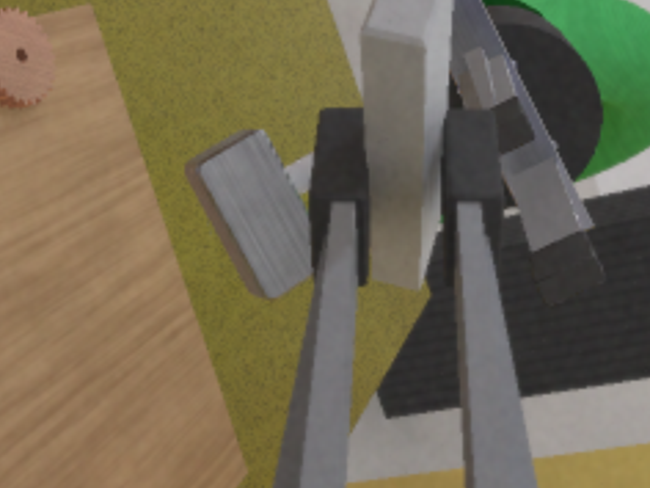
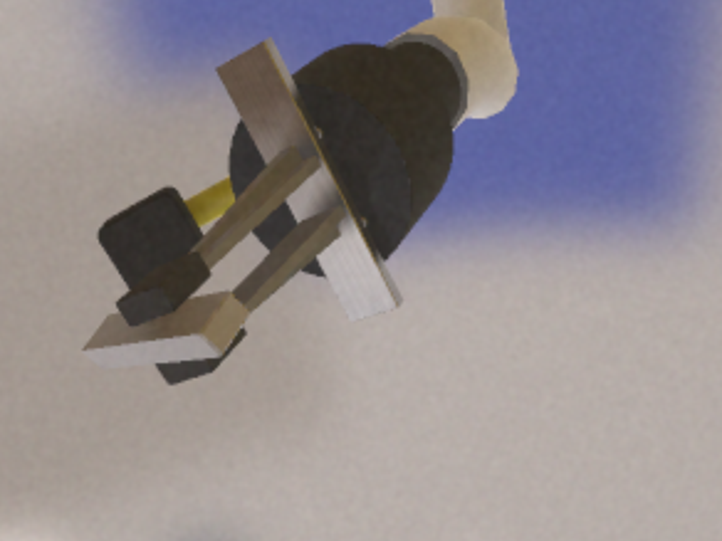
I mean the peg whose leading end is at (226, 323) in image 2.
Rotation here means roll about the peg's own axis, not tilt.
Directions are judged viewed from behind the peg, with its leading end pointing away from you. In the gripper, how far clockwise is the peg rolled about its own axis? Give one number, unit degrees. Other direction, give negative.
15
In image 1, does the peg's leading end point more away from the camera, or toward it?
Away
